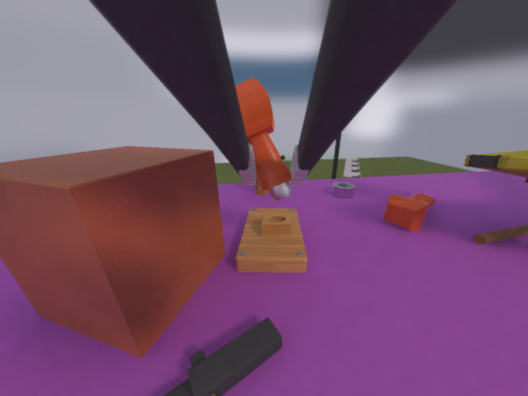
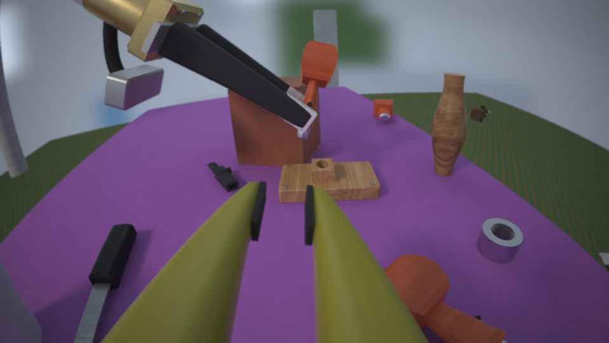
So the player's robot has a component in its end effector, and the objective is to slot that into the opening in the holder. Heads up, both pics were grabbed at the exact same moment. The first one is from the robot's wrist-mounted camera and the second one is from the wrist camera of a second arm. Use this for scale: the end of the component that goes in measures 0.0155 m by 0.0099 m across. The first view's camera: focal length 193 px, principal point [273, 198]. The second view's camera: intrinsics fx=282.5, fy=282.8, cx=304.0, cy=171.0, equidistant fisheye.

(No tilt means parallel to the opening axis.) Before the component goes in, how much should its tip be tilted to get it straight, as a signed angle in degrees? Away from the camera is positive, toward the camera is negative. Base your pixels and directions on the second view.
+24°
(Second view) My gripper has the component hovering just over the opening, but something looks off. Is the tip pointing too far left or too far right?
Too far left.
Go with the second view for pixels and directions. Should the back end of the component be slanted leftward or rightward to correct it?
It should be slanted leftward.
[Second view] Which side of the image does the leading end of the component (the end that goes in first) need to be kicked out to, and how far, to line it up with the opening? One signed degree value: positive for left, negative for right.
-15°
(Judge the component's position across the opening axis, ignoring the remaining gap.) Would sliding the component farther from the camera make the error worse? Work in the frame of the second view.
No
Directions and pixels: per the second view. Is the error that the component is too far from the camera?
No
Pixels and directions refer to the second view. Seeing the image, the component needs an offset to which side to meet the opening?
The right
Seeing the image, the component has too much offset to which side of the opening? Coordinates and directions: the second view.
The left
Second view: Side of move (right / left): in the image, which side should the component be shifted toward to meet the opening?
Right
